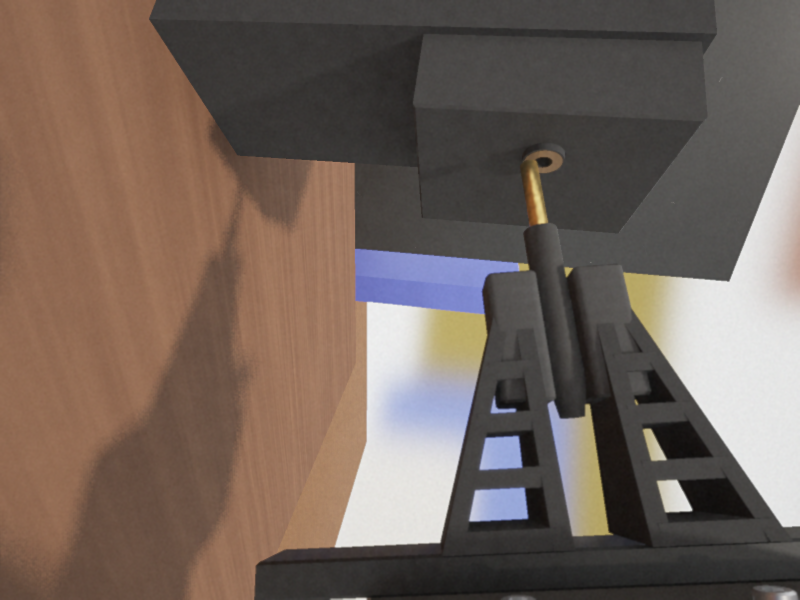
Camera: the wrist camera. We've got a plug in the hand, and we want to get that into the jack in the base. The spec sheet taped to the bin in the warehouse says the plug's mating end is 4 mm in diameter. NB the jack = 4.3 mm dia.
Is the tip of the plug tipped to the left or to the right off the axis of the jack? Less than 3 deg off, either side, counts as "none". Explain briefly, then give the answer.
Tip at x=528, y=163
50 mm back along its center line: x=564, y=373
If it were straight, that would be at x=515, y=373
The difference has a component of 49.7 px to the right
At about 5.23 px/mm, that's 49.7 / 5.23 = 9.5 mm
Its back end leans asin(9.5 / 50) = 11° that way, so its tip points to the left
=> left
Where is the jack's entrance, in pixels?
x=543, y=162
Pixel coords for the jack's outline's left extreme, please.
x=533, y=162
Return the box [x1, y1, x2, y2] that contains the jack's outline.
[533, 156, 552, 167]
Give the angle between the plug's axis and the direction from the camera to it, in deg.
56
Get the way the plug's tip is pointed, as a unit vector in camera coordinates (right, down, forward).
[-0.05, -0.94, 0.34]
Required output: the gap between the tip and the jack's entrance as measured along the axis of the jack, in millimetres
1.5
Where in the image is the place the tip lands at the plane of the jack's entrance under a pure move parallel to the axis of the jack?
x=528, y=157
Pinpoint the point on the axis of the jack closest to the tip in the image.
x=542, y=167
